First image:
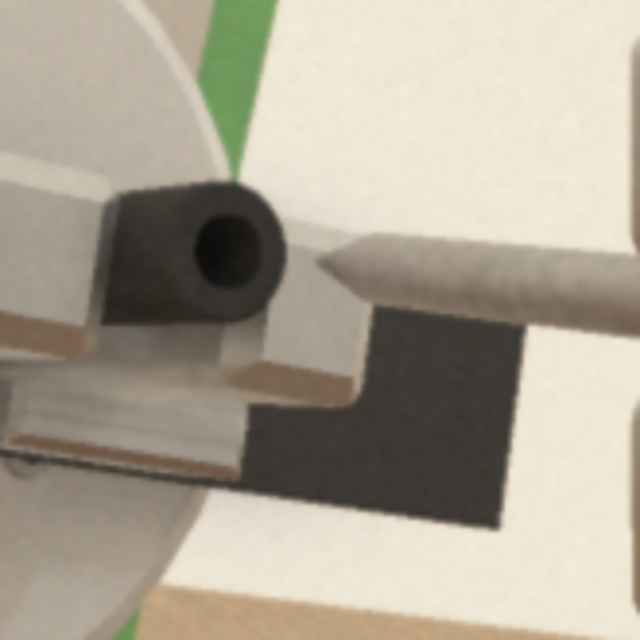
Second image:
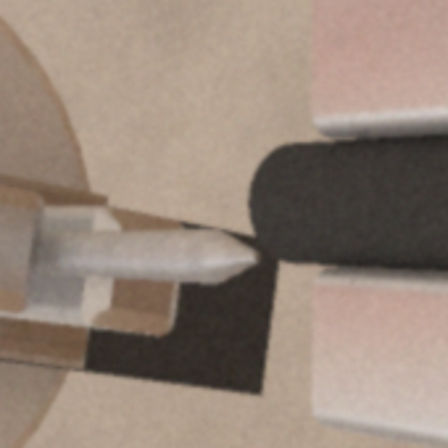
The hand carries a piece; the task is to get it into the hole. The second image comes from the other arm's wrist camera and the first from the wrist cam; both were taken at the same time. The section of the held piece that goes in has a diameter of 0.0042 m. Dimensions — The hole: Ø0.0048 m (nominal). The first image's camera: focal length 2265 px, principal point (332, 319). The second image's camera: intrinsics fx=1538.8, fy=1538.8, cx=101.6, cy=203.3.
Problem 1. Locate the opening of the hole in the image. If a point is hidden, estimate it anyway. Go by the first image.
(228, 251)

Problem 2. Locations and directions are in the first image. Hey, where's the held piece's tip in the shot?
(320, 261)

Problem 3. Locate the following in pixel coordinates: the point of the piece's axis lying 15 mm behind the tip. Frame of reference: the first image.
(465, 277)

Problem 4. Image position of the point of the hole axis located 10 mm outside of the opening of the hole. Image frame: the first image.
(315, 245)

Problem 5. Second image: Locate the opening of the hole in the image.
(293, 203)

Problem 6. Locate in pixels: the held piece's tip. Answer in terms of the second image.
(257, 257)

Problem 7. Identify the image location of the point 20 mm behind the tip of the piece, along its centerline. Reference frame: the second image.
(131, 254)

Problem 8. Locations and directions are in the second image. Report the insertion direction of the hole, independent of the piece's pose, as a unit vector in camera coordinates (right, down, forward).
[0.53, 0.00, -0.85]

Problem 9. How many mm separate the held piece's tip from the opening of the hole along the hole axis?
4 mm

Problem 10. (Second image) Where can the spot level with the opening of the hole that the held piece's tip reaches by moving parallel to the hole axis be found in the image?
(293, 258)

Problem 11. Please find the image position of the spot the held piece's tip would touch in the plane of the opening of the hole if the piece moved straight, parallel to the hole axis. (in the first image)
(284, 264)

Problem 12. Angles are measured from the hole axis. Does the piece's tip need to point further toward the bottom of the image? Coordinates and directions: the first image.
Yes

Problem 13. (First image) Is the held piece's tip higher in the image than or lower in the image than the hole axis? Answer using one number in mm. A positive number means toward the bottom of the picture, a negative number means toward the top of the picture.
1

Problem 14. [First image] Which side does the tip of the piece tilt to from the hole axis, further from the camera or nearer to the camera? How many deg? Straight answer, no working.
0°

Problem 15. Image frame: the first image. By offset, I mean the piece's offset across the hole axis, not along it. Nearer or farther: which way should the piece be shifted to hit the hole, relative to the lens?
Nearer

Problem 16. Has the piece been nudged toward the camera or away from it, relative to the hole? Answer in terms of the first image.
Away from it

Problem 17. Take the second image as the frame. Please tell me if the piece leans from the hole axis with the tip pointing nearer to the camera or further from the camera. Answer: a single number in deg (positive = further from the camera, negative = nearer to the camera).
-5

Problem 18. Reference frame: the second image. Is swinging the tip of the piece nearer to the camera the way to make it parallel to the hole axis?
no

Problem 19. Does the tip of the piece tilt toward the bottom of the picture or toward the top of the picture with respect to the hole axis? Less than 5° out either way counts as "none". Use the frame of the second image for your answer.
none
